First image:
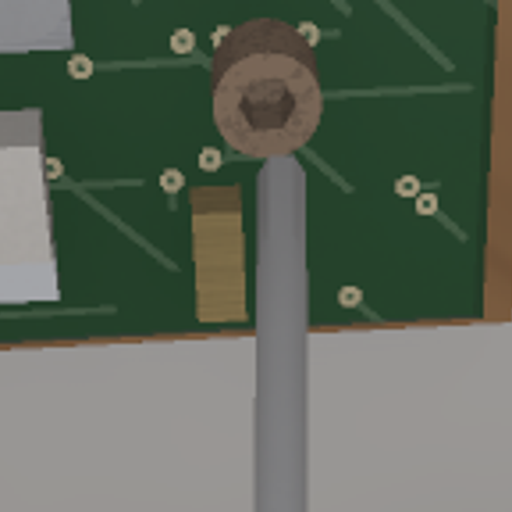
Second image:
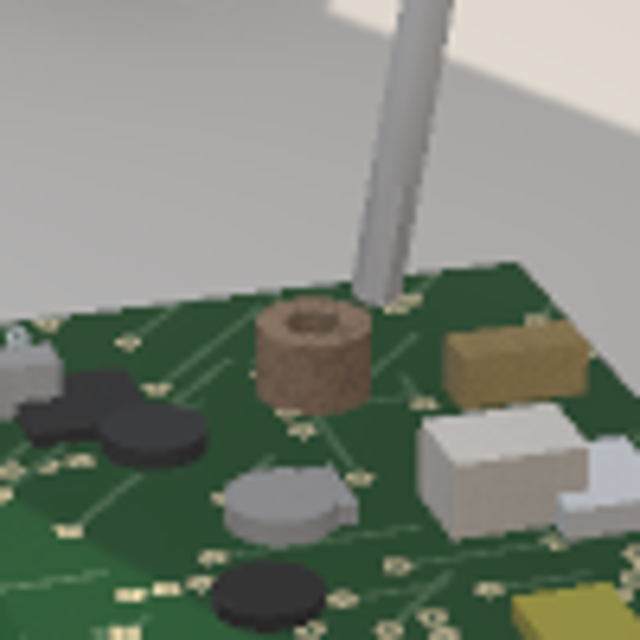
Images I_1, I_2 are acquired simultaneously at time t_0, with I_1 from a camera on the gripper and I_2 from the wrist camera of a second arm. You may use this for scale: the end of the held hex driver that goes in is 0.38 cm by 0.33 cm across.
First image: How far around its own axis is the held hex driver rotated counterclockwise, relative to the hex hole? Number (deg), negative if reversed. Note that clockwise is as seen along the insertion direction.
0

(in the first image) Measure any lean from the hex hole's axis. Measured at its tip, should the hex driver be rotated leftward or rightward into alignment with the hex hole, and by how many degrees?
Leftward, 4°

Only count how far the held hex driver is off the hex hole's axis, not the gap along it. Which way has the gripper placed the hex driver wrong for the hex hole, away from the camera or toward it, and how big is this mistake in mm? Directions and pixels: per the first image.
Away from the camera, 5.0 mm.

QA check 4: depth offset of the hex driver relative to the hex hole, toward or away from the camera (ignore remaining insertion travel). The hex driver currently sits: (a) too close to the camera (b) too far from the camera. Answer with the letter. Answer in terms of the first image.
b

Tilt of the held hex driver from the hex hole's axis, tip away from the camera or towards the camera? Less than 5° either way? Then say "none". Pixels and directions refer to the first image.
towards

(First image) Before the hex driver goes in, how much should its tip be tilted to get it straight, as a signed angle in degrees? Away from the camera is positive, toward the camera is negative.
+7°
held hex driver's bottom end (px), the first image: [282, 172]
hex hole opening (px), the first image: [267, 106]
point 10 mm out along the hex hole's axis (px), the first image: [274, 173]
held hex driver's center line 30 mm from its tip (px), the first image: [281, 438]
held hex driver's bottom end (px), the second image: [374, 297]
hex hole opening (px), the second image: [314, 321]
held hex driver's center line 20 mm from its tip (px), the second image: [418, 48]
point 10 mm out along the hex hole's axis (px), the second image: [316, 195]
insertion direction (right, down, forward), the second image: [-0.07, 0.91, 0.40]
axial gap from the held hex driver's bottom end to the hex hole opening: 0.9 mm
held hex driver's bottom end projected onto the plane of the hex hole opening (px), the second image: [374, 308]
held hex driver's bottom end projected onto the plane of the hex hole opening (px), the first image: [281, 166]

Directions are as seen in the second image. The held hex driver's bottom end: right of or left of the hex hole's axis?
right

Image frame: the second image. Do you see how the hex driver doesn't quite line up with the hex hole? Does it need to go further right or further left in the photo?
It needs to go further left.
